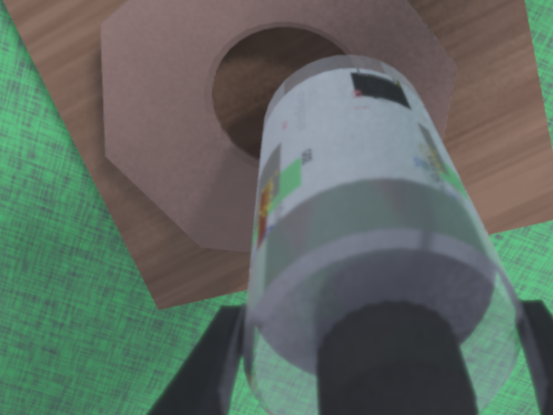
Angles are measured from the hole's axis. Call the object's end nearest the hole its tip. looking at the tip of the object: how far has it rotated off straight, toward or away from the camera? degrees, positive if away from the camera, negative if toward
+2°

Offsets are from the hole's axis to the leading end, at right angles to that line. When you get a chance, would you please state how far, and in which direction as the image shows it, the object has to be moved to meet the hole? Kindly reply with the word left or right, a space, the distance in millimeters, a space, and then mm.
left 18 mm

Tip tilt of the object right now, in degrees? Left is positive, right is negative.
+6°

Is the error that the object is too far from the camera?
No
